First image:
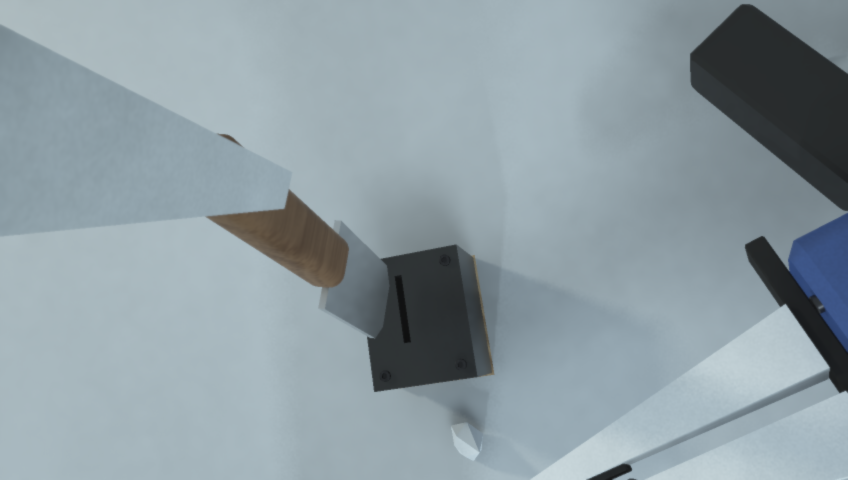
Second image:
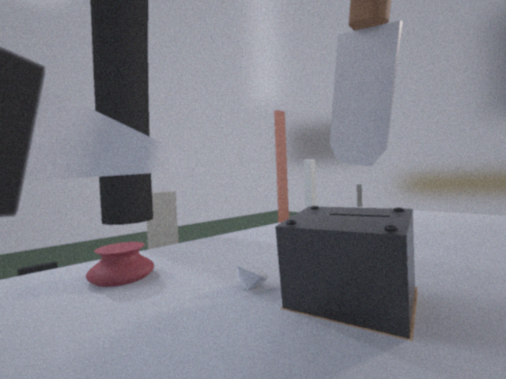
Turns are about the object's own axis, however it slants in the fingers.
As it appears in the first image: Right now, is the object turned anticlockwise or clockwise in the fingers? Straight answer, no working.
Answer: anticlockwise
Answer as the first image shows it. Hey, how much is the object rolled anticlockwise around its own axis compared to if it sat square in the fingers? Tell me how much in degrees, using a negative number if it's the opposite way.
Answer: 9
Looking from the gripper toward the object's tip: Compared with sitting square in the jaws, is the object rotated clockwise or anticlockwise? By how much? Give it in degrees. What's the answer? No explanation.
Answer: 9° anticlockwise
